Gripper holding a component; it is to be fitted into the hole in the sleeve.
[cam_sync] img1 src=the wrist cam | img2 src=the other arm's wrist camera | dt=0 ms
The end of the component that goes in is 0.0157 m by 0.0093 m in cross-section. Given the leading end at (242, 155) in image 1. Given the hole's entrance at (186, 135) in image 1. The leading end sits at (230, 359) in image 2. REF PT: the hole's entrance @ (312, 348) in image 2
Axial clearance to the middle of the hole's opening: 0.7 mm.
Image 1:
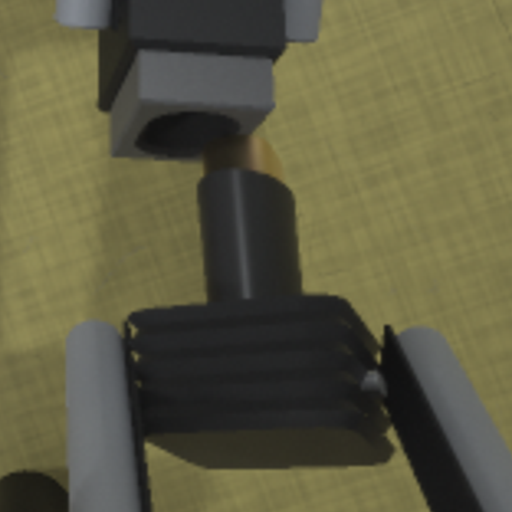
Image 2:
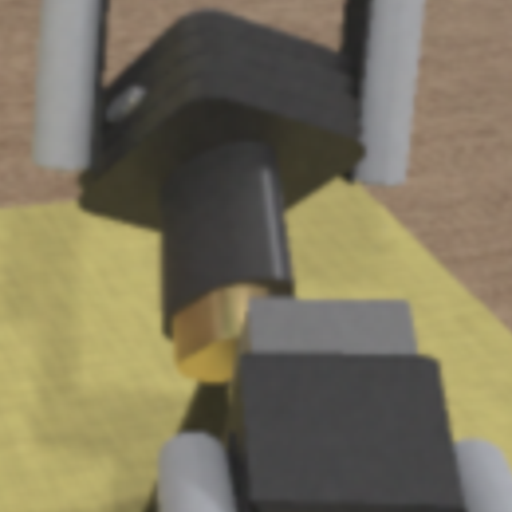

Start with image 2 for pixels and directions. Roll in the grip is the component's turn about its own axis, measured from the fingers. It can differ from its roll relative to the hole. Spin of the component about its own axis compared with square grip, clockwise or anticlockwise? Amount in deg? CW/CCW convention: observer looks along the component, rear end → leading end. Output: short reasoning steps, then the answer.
Across its leading end, its midline runs from (198, 352) to (261, 366)
Square in the fingers, that would run from (192, 357) to (267, 361)
So it's rolled about 24° anticlockwise
So: 24° anticlockwise

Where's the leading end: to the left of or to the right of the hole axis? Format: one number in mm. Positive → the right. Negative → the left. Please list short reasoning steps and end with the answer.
Leading end at (230, 359), hole at (312, 348)
Gap along the axis ≈ 0.7 mm
Pushed straight in, it lands at (230, 365)
Its miss has a component of 83.2 px to the left
Scale that way ≈ 8.93 px/mm
Offset = 83.2 / 8.93 = 9.3 mm
So: -9.3

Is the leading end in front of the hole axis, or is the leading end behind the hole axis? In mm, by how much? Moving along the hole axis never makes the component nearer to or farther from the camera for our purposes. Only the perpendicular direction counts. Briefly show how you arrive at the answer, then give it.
Image 2: leading end at (230, 359), hole at (312, 348)
Image 1: leading end at (242, 155), hole at (186, 135)
Let g be the gap along the axis, d the offset away from image 2's camera, and s the offset to the right in image 2
s ≈ -9.3 mm
In image 2 it looks -0.7 mm out along the axis: 0.89 g - 0.46 d - 0.02 s = -0.7
In image 1 it looks 2.8 mm out along the axis: 0.95 g + 0.3 d - 0.12 s = 2.8
Solving: g = 0.7 mm, d = 3.3 mm
So: 3.3 mm behind

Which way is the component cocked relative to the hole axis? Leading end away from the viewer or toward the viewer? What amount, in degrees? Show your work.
Leading end at (230, 359)
30 mm back along its center line: (212, 140)
If it were straight, that would be at (214, 151)
The difference has a component of 12.0 px toward the viewer
At about 4.55 px/mm, that's 12.0 / 4.55 = 2.6 mm
Its rear end leans asin(2.6 / 30) = 5° that way, so its leading end points away from the viewer
So: 5° away

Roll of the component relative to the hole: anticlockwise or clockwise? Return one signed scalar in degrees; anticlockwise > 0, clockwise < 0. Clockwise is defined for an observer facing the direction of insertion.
+30
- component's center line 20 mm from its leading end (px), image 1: (255, 300)
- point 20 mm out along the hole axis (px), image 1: (190, 286)
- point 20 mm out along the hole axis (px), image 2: (295, 200)
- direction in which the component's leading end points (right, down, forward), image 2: [-0.03, 0.84, -0.53]
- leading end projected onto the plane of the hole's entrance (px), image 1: (241, 150)

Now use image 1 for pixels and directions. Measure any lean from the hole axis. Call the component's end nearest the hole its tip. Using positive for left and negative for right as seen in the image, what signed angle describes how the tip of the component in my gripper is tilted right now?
2°
